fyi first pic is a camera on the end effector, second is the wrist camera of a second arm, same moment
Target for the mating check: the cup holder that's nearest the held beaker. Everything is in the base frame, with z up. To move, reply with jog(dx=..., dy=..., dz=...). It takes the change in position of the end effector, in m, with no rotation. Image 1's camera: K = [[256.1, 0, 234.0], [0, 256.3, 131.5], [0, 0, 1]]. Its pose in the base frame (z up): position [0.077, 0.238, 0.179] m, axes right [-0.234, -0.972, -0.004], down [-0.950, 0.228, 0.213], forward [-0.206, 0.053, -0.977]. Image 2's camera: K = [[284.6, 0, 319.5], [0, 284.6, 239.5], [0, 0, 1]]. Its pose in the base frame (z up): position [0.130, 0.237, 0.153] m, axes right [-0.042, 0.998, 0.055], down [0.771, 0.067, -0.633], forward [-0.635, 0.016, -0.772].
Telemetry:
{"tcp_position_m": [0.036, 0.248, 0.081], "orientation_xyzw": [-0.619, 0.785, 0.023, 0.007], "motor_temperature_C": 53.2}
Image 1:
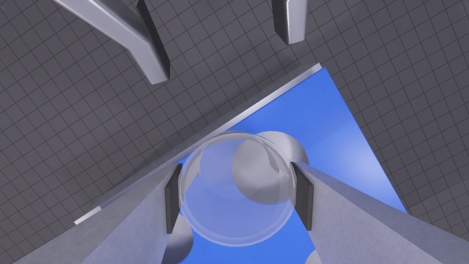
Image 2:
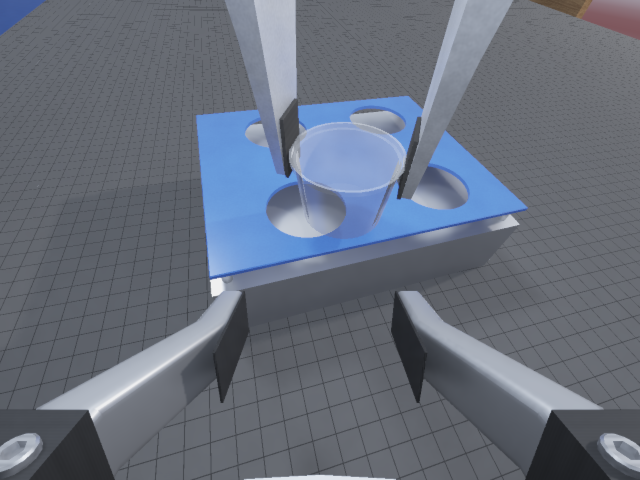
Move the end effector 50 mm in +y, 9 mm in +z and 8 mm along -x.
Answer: jog(dx=-0.008, dy=0.050, dz=0.009)
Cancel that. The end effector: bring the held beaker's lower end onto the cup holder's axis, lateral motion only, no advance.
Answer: jog(dx=-0.009, dy=-0.017, dz=0.000)
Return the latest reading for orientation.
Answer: [-0.619, 0.785, 0.023, 0.007]
